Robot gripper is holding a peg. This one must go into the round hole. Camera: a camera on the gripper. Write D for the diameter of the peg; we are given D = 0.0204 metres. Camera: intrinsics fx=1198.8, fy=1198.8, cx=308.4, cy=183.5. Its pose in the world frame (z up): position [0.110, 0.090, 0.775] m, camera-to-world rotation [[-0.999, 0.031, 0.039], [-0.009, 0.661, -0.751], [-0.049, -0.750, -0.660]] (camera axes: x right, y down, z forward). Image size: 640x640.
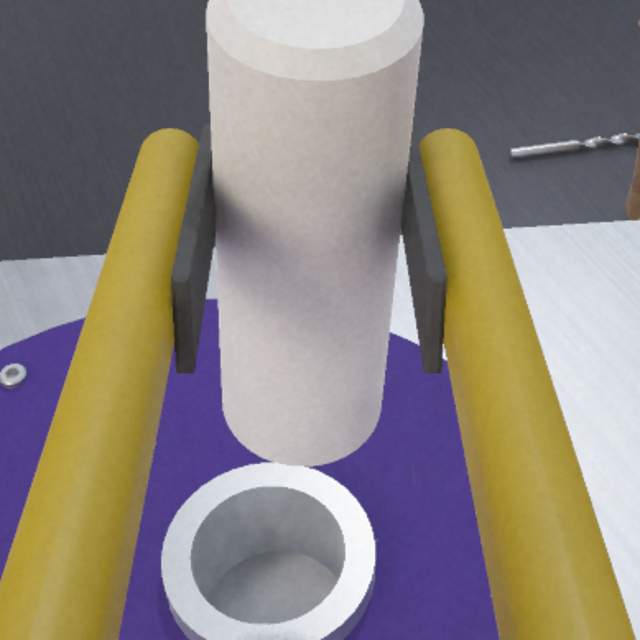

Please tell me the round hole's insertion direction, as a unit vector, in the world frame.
[0.00, 0.00, -1.00]
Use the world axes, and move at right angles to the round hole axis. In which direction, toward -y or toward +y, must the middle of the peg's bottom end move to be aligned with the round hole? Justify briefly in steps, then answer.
Move to the right ≈ -6.7 mm, along [-0.99, -0.11, 0.00]
Move away from the viewer ≈ -1.0 mm, along [0.11, -0.99, 0.00]
y: -6.7 × -0.11 + -1.0 × -0.99 = 1.7 mm
Answer: +y
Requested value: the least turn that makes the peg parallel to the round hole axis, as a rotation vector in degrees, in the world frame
[2, 4, 0]
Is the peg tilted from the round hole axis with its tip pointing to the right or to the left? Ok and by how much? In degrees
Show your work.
Tip at [301, 407]
50 mm back along its center line: [311, 109]
If it were straight, that would be at [275, 99]
The difference has a component of 34.2 px to the right
At about 9.89 px/mm, that's 34.2 / 9.89 = 3.5 mm
Its upper end leans asin(3.5 / 50) = 4° that way, so its tip points to the left
Answer: Left, 4°
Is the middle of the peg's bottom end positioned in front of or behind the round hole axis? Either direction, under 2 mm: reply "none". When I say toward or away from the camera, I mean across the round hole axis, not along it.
none
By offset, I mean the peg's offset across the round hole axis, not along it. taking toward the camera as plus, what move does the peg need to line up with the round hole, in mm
+1.0 mm
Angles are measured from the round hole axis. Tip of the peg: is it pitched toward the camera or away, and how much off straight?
Away, 2°
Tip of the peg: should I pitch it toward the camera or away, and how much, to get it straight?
Toward, 2°
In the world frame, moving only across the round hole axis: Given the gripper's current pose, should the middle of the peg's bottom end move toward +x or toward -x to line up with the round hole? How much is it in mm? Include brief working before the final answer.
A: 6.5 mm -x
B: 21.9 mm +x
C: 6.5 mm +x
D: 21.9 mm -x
Move to the right ≈ -6.7 mm, along [-0.99, -0.11, 0.00]
Move away from the viewer ≈ -1.0 mm, along [0.11, -0.99, 0.00]
x: -6.7 × -0.99 + -1.0 × 0.11 = 6.5 mm
Answer: C
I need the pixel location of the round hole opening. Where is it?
[267, 551]
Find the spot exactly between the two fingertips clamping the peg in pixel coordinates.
[308, 163]
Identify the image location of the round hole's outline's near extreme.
[274, 624]
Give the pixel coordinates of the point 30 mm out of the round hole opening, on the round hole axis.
[251, 424]
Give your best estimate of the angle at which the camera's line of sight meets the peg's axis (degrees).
36°
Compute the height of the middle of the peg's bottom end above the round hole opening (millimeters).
30.8 mm
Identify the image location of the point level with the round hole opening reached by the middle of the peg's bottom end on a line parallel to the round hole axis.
[312, 540]
